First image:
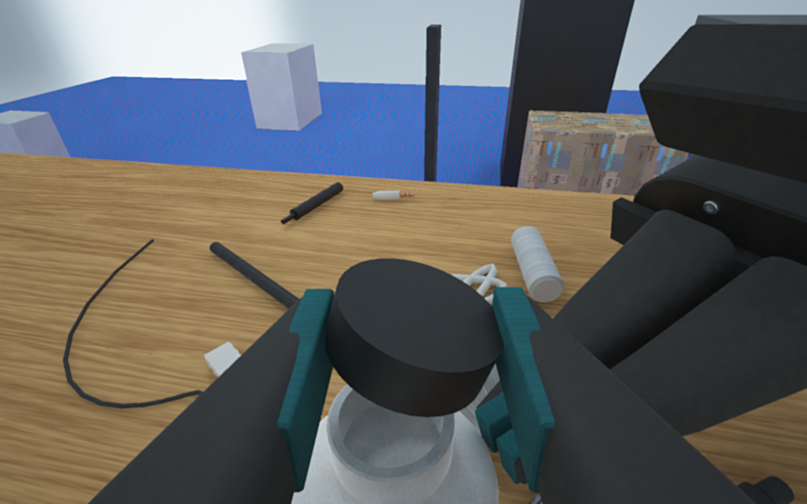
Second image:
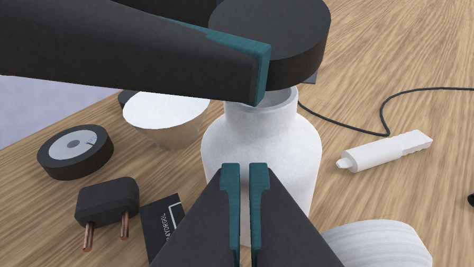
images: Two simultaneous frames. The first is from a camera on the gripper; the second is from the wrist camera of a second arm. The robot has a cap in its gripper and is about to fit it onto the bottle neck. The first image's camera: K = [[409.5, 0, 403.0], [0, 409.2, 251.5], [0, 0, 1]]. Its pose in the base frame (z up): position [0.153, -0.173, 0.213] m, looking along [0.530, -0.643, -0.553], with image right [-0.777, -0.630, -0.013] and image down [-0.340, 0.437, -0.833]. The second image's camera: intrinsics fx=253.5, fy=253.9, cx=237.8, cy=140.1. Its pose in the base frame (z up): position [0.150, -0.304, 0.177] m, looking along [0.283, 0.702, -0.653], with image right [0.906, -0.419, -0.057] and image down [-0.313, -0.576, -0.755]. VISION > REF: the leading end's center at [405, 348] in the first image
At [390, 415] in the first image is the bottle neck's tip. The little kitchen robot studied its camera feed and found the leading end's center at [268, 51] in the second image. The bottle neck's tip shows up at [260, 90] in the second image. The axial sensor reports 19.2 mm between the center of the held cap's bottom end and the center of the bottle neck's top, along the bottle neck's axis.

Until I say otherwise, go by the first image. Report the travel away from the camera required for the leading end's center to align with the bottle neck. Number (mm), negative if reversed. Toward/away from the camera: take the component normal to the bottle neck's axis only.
-4.6
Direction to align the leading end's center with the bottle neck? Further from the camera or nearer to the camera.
nearer
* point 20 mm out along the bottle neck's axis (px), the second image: [260, 43]
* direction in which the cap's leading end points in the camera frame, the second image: [0.11, 0.52, 0.85]
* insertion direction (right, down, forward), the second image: [0.06, 0.76, 0.65]
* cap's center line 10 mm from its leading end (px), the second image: [267, 26]
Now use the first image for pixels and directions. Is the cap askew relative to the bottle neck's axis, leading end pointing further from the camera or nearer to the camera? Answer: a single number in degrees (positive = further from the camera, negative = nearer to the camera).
-5
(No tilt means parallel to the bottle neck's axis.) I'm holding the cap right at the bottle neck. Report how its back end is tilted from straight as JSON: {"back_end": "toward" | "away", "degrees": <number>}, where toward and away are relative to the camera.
{"back_end": "away", "degrees": 5}
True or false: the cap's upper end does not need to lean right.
true
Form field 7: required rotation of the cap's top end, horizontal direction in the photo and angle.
Left, 17°
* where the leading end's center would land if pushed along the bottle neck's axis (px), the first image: [406, 399]
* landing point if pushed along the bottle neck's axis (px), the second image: [267, 97]
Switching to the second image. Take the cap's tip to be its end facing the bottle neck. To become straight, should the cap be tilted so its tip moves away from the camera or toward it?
It should be tilted so its tip moves toward the camera.
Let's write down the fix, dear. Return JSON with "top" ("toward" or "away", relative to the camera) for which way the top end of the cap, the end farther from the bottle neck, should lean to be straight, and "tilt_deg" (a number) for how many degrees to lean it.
{"top": "away", "tilt_deg": 18}
